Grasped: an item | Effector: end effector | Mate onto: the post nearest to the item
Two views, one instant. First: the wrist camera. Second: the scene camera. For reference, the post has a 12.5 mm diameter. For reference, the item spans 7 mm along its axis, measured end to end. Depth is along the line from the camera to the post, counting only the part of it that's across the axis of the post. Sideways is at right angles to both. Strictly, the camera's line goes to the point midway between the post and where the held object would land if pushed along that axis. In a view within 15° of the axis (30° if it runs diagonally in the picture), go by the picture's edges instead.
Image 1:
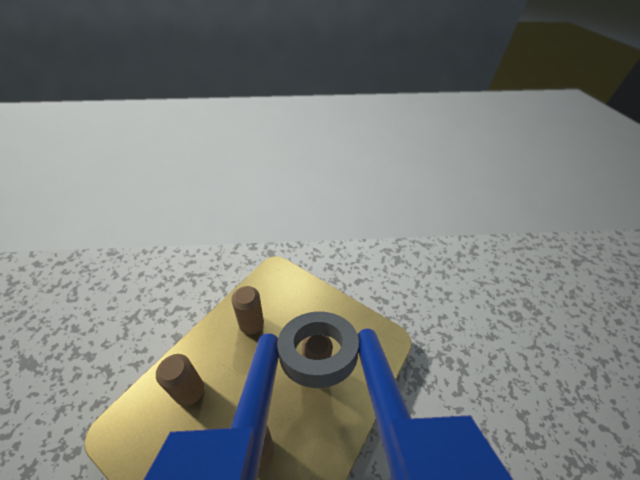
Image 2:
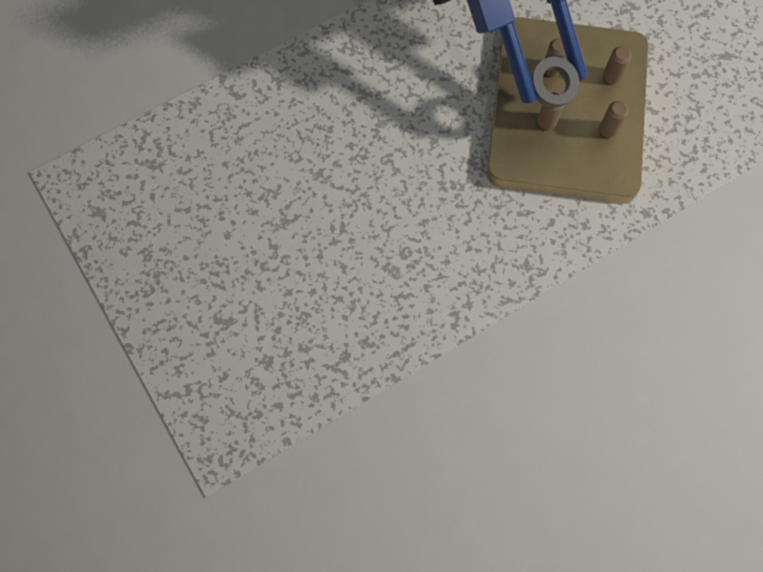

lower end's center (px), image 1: (318, 353)
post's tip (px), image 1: (317, 344)
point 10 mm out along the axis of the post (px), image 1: (318, 332)
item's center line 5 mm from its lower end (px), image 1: (318, 343)
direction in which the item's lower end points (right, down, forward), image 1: [0.03, 0.86, 0.50]
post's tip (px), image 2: (554, 99)
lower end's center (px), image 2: (551, 84)
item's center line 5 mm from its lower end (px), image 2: (555, 81)
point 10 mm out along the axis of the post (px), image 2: (558, 91)
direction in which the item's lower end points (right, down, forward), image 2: [-0.21, 0.09, 0.97]
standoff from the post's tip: 7.6 mm
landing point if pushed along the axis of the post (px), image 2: (549, 91)
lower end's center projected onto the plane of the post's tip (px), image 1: (317, 361)
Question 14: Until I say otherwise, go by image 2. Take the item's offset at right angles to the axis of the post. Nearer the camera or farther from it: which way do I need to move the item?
Nearer the camera.
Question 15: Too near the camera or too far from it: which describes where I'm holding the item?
Too far from it.
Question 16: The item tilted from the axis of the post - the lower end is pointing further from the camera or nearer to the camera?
further
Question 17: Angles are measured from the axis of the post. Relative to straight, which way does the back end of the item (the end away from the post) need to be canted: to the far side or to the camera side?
Far side
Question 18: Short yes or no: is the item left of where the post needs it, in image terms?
Yes
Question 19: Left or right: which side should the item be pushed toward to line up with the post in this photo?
right
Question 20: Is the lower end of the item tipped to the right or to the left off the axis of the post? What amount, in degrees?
16° left
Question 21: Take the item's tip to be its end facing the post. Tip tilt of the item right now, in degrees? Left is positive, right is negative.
+16°
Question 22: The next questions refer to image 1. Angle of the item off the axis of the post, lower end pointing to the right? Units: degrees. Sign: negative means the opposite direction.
+6
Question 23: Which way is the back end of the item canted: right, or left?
It's canted left.
